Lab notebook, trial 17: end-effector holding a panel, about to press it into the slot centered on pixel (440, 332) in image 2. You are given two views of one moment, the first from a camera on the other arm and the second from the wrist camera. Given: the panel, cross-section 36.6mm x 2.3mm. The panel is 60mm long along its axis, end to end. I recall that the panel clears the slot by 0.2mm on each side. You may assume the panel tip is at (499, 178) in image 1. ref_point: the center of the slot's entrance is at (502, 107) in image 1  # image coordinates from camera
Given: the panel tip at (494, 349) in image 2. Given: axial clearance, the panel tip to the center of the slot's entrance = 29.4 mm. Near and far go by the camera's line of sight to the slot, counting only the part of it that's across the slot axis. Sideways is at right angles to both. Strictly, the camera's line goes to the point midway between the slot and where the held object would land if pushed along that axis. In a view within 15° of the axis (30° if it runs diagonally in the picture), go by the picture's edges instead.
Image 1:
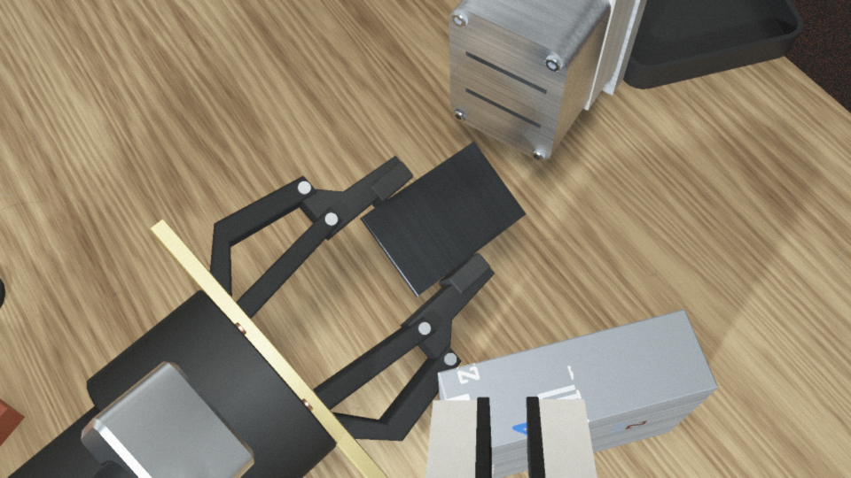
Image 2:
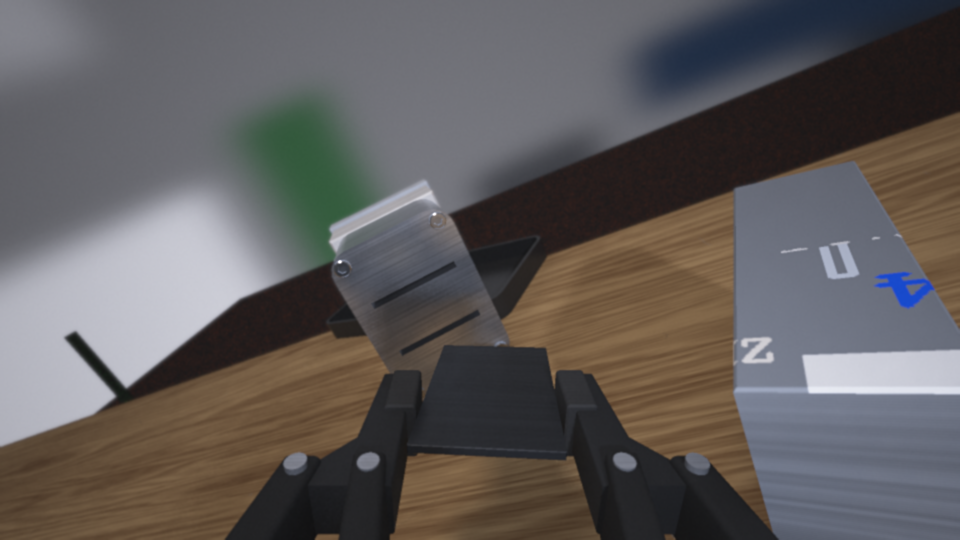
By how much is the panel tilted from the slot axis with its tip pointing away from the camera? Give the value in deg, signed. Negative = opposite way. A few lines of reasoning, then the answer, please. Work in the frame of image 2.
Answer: Tip at (494, 349)
50 mm back along its center line: (487, 428)
If it were straight, that would be at (546, 435)
The difference has a component of 26.9 px toward the camera
At about 3.26 px/mm, that's 26.9 / 3.26 = 8.3 mm
Its tail end leans asin(8.3 / 50) = 10° that way, so its tip points away from the camera
Answer: 10
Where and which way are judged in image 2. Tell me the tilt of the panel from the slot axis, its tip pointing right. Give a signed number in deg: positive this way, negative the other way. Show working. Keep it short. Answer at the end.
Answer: Tip at (494, 349)
50 mm back along its center line: (487, 428)
If it were straight, that would be at (546, 435)
The difference has a component of 50.4 px left
At about 3.98 px/mm, that's 50.4 / 3.98 = 12.7 mm
Its tail end leans asin(12.7 / 50) = 15° that way, so its tip points right
Answer: 15
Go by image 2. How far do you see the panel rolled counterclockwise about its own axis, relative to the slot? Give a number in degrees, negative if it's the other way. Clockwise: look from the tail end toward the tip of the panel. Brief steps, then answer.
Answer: Across its tip, its midline runs from (444, 347) to (545, 350)
Matched to the slot, that would run from (449, 367) to (541, 330)
So it's rolled about 24° clockwise
Answer: -24
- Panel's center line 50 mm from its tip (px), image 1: (408, 243)
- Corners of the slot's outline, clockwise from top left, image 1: (465, 87), (541, 125), (540, 128), (465, 91)
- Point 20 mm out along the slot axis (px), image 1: (477, 141)
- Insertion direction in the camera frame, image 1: [0.55, -0.76, 0.35]
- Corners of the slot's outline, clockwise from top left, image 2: (398, 350), (477, 309), (480, 314), (402, 356)
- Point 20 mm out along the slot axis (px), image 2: (448, 354)
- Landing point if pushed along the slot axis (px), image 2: (476, 318)
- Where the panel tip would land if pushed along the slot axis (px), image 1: (535, 127)
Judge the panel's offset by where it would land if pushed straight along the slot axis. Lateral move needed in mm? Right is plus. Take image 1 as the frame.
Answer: -16.0 mm
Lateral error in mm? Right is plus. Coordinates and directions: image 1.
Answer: 16.0 mm
